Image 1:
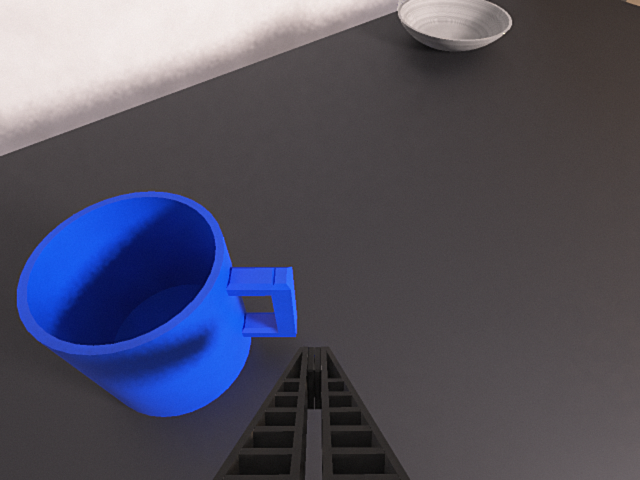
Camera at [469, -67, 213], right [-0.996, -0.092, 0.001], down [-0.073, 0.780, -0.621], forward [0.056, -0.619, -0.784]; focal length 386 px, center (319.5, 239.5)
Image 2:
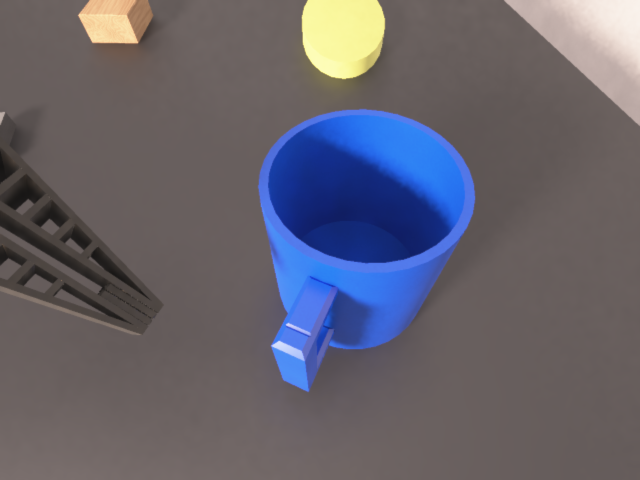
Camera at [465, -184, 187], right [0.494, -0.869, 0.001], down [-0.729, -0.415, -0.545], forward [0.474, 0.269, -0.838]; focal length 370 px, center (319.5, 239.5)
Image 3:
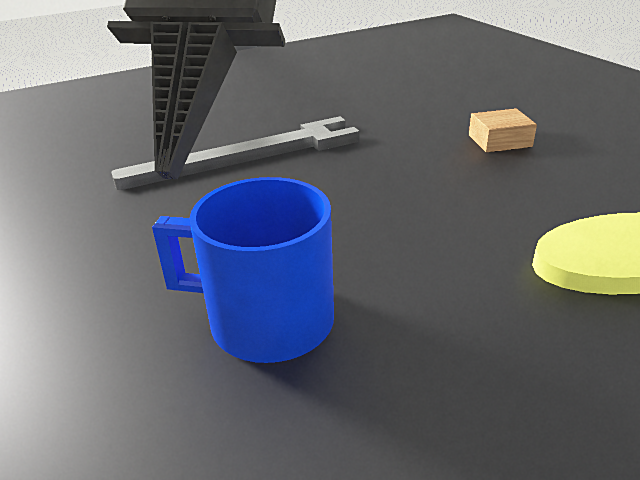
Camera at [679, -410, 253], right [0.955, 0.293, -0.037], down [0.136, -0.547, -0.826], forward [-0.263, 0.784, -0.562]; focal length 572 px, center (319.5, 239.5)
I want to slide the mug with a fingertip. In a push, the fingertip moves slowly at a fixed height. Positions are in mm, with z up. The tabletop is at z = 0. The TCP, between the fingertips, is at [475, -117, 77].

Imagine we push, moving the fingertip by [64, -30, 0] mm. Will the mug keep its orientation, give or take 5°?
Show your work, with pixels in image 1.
The push goes from [314, 364] to [168, 280].
In image 1, it goes mostly left.
The center of mass is at [173, 314]. Projected to the push's height, it's at [143, 267].
The push's line passes through the center of mass.
Pushing left, through the center of mass, slides it with almost no turn.
Answer: Yes.

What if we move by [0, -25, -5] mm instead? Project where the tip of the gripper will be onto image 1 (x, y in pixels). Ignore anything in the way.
[320, 309]

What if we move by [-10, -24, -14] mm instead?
[345, 322]
